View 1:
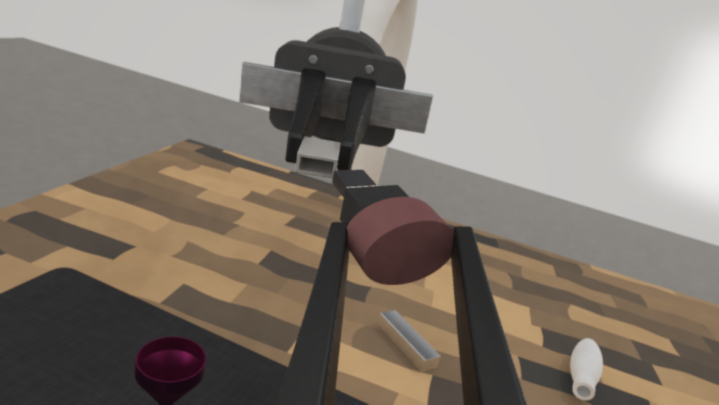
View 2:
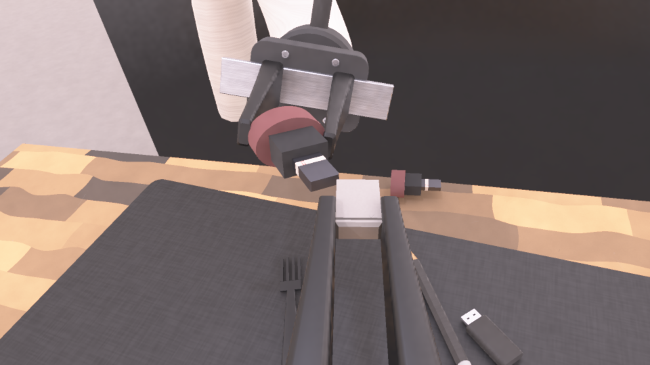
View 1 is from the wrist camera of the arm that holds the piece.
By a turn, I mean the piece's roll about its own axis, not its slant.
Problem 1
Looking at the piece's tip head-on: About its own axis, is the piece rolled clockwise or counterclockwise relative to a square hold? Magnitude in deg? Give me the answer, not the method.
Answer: 11.6 degrees counterclockwise
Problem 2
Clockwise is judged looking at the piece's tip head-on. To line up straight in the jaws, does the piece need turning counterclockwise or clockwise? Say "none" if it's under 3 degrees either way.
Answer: Clockwise
